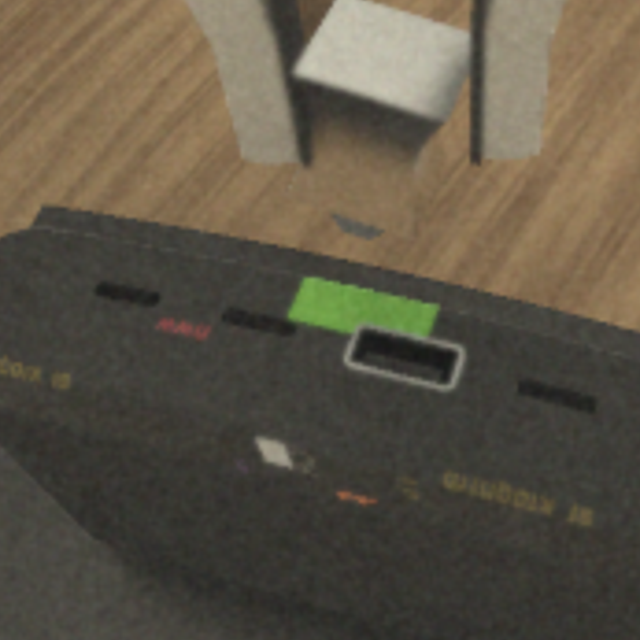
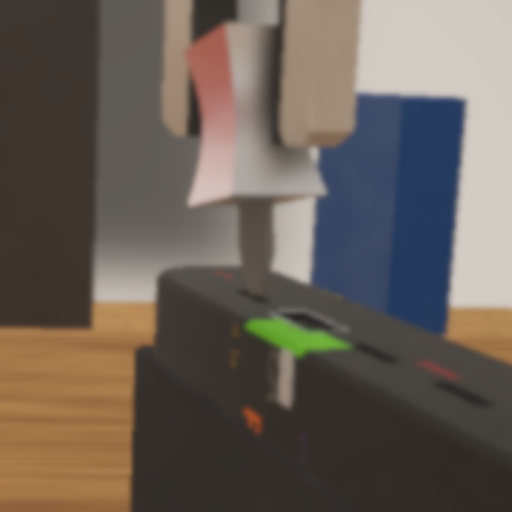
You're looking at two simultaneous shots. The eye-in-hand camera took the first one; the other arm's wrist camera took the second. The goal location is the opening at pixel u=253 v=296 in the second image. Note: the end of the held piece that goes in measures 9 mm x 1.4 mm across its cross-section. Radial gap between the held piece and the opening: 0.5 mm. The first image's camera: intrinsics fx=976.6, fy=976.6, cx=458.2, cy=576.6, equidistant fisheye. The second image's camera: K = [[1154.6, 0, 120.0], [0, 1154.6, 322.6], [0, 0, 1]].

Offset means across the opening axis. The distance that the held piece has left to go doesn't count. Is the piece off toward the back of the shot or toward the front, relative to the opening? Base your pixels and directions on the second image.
Toward the front

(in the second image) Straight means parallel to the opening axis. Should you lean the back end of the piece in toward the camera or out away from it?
toward

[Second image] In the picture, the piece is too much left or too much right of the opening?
Too much right

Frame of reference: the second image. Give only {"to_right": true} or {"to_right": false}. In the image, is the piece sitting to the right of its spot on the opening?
{"to_right": true}

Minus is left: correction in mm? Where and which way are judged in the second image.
-0.6 mm

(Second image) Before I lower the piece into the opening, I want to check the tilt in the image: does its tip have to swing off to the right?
No

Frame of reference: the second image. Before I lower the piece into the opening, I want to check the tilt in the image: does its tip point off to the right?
Yes
